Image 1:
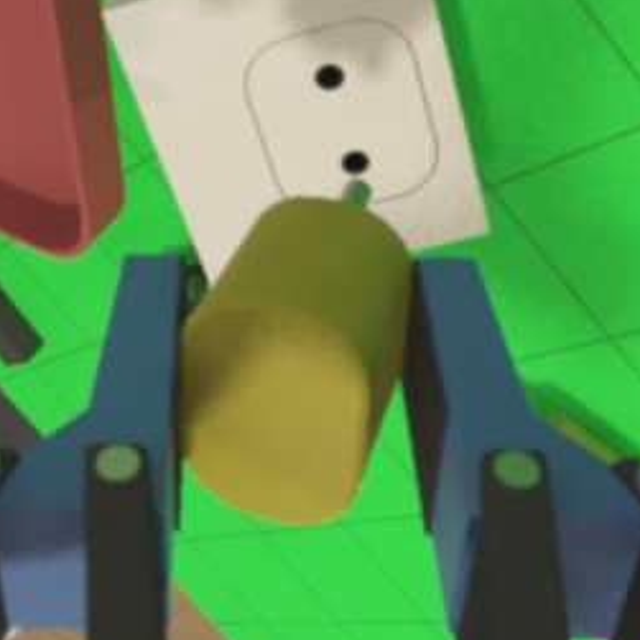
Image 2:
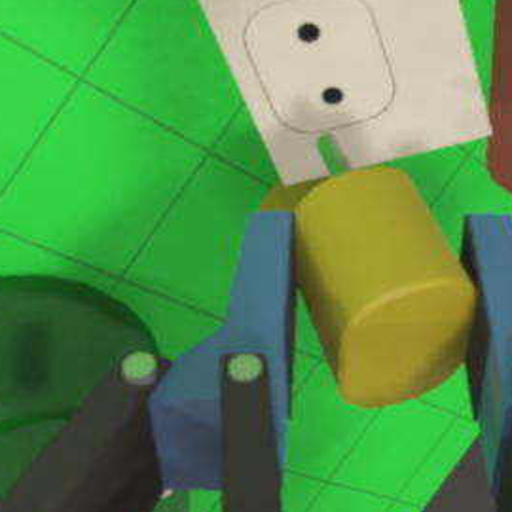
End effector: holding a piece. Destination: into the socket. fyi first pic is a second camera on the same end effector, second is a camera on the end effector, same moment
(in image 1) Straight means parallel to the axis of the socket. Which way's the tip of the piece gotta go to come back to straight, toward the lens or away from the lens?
Toward
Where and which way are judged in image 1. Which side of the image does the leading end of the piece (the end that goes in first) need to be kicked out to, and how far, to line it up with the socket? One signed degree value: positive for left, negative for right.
17°
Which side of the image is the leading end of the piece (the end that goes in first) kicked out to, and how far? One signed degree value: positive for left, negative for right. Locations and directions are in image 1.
-17°
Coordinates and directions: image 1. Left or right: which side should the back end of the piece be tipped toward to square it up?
Right
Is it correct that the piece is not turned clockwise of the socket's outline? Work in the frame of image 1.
No
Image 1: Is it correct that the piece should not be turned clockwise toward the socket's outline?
Yes
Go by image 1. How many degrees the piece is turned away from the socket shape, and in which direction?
18° clockwise
